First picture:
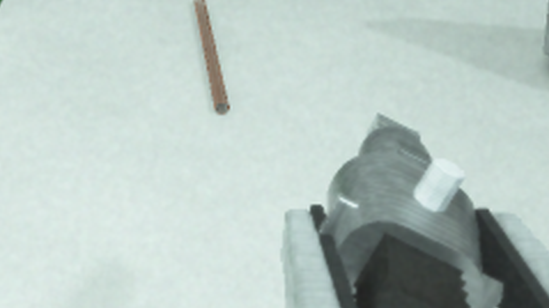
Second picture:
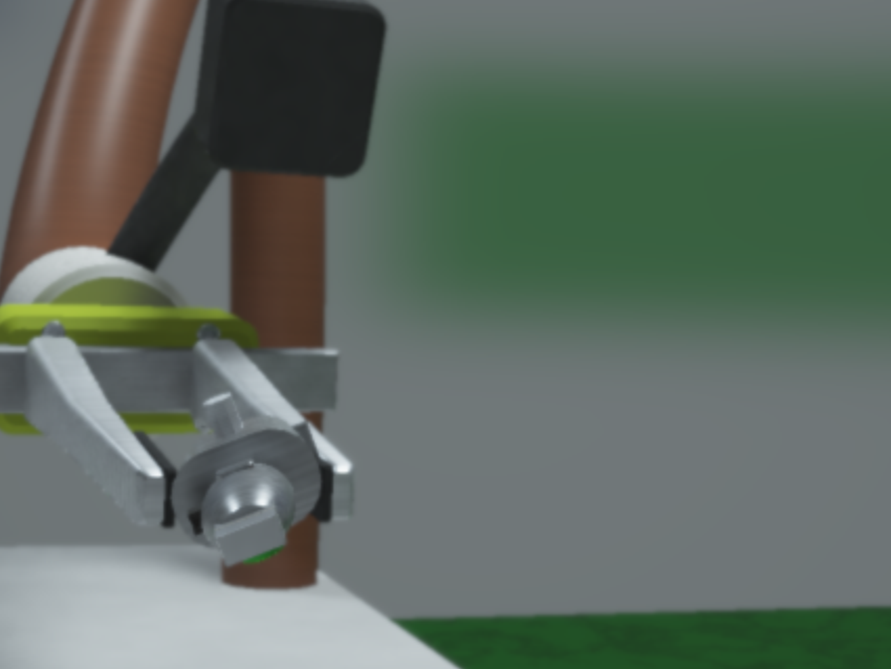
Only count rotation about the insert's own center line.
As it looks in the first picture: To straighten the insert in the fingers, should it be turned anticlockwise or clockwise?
anticlockwise

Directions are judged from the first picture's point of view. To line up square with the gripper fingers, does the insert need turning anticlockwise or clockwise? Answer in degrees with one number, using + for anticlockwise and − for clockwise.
+23

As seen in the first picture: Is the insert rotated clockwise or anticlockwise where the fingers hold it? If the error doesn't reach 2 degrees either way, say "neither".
clockwise
